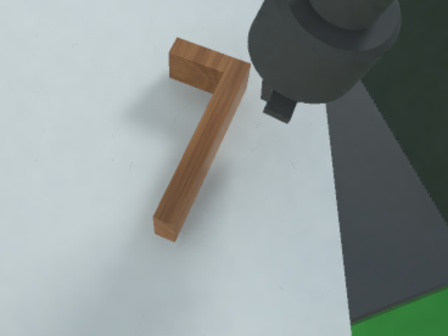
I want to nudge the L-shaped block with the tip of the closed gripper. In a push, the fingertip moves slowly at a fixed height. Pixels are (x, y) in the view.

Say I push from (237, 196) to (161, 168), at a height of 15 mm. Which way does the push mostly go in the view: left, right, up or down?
left

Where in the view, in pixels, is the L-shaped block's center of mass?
(203, 126)

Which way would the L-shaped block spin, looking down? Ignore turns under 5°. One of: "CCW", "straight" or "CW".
CW
